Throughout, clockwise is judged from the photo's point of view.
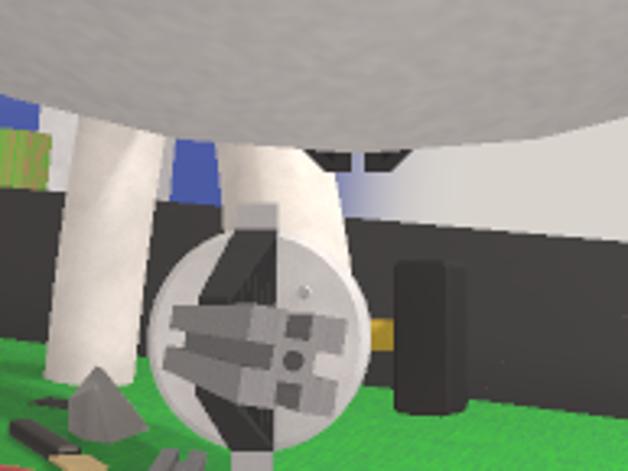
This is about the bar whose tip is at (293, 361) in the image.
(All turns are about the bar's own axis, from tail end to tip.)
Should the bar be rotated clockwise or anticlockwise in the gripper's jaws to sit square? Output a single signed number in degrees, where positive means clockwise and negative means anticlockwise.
-9
